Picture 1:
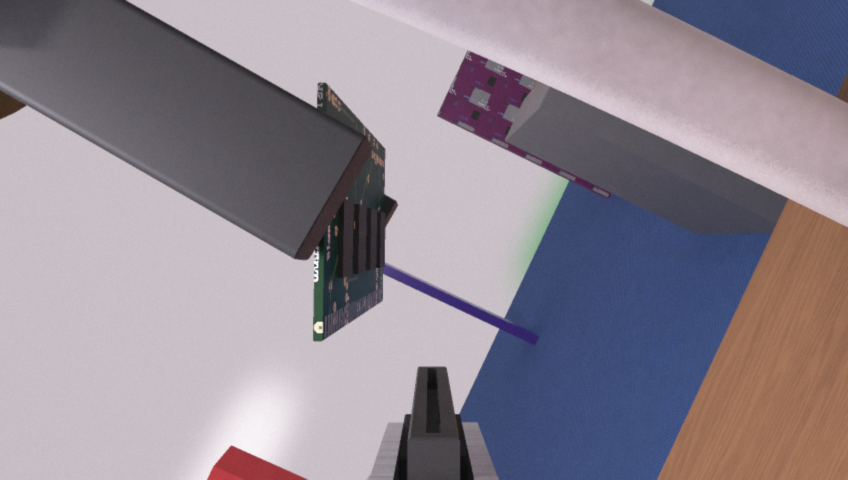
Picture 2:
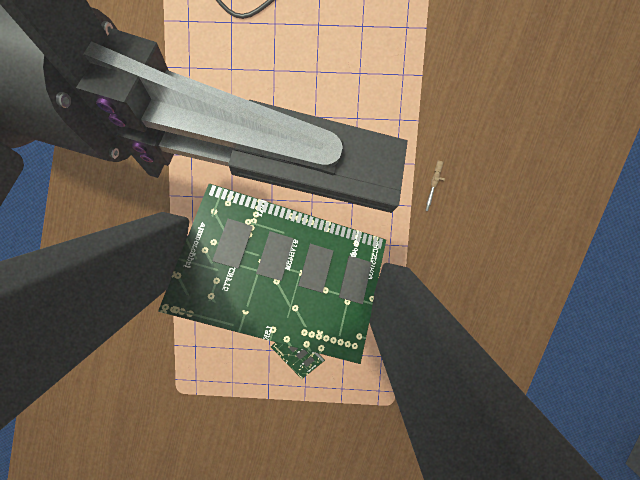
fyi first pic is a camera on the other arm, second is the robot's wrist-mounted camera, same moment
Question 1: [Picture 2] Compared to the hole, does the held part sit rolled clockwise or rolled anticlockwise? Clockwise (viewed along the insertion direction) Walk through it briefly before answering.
Across its leading end, its midline runs from (212, 184) to (382, 238)
Matched to the hole, that would run from (213, 187) to (385, 237)
So it's rolled about 4° clockwise
So: clockwise
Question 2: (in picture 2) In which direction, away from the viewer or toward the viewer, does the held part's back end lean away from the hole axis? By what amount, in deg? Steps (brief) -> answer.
If it were straight, the held part would be seen about 69° from end-on
It's seen about 70° from end-on
Its back end leans 70 - 69 = 1° away from the viewer, so its leading end points toward the viewer
So: away, 1 degree
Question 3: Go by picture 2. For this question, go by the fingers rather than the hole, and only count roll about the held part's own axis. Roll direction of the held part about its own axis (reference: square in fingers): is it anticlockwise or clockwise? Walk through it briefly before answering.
Across its leading end, its midline runs from (212, 184) to (382, 238)
Square in the fingers, that would run from (213, 187) to (385, 237)
So it's rolled about 4° clockwise
So: clockwise
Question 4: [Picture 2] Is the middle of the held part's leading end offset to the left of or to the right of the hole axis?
left
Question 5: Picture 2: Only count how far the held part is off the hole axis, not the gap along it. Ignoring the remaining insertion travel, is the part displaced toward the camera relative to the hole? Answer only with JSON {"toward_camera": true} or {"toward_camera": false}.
{"toward_camera": true}
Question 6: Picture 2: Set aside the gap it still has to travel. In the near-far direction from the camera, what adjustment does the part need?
Move it farther from the camera.
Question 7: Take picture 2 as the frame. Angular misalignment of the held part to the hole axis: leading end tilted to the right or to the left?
right
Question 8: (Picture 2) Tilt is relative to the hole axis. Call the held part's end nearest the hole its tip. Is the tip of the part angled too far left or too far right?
Too far right
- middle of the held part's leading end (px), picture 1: (356, 316)
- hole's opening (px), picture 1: (432, 392)
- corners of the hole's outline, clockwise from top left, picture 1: (427, 368), (436, 368), (441, 432), (425, 432)
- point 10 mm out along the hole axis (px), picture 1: (432, 347)
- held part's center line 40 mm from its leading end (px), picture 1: (359, 137)
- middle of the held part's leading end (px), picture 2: (300, 212)
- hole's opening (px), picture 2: (314, 190)
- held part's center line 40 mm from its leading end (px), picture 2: (266, 329)
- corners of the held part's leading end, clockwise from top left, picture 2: (212, 183), (383, 238), (381, 239), (212, 185)
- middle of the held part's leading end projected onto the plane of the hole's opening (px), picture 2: (310, 169)
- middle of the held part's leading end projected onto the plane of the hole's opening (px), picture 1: (356, 395)
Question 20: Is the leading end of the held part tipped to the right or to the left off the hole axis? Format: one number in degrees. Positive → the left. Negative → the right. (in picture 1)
+1
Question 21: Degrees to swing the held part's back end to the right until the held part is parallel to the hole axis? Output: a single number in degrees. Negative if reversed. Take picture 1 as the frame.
-1
